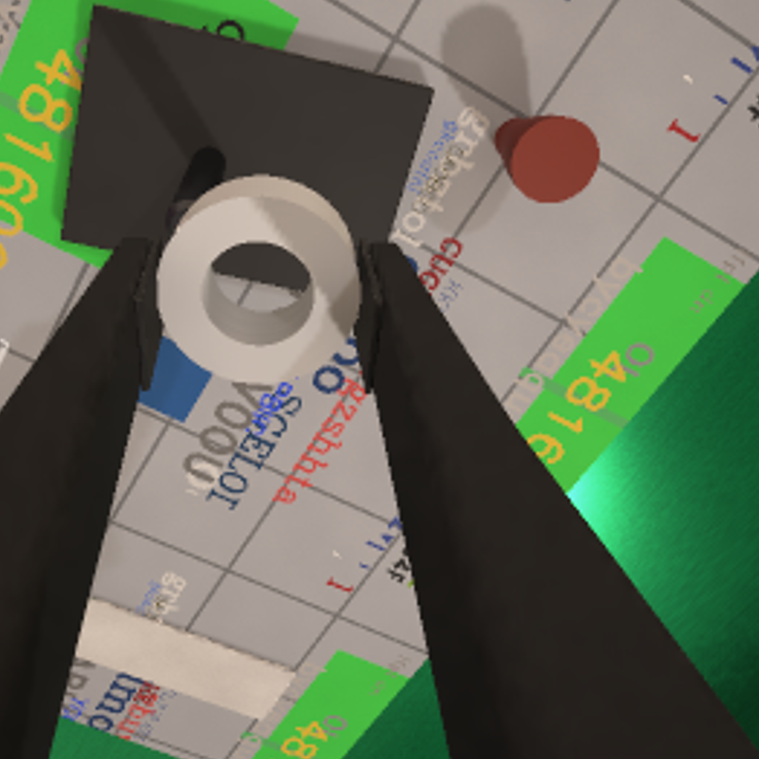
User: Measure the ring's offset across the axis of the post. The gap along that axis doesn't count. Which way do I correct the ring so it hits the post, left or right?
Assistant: left

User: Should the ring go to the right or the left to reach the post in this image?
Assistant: The left
